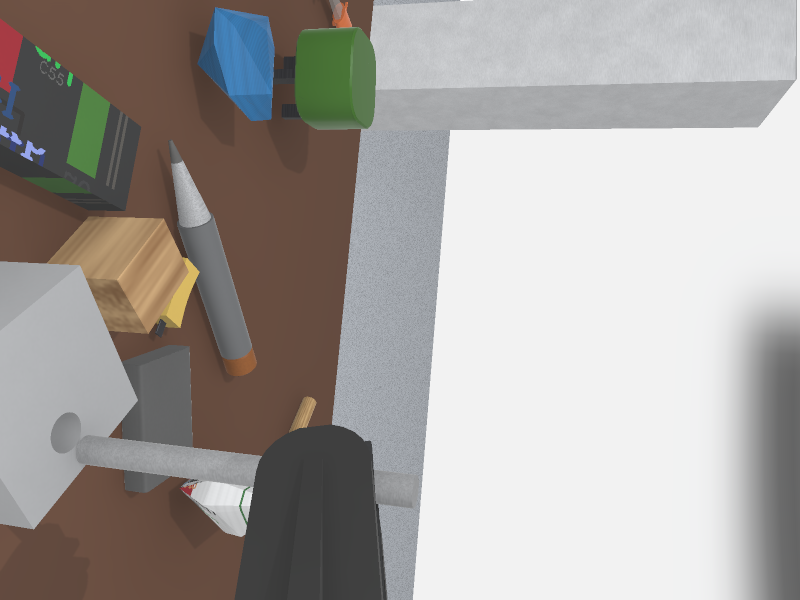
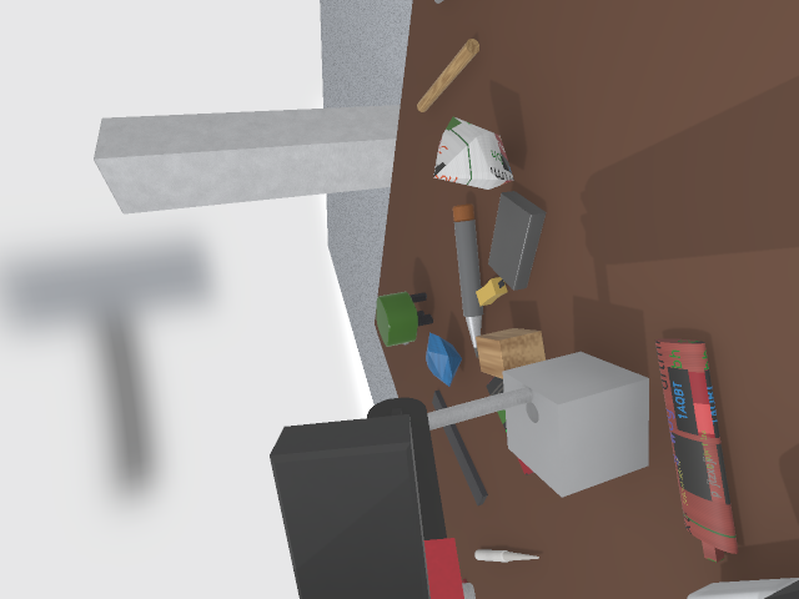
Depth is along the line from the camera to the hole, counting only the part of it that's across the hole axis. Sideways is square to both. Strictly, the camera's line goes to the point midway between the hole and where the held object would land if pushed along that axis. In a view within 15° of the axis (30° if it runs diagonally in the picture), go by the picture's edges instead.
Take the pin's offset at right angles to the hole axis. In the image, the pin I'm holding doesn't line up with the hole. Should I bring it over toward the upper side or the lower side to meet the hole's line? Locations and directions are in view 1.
upper
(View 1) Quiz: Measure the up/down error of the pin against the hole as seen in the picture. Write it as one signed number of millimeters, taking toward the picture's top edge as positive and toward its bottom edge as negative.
-2.7 mm
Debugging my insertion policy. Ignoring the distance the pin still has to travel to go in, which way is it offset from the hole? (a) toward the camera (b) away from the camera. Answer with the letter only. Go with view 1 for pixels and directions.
b
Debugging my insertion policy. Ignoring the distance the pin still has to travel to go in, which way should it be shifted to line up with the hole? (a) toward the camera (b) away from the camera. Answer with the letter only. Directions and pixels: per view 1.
a
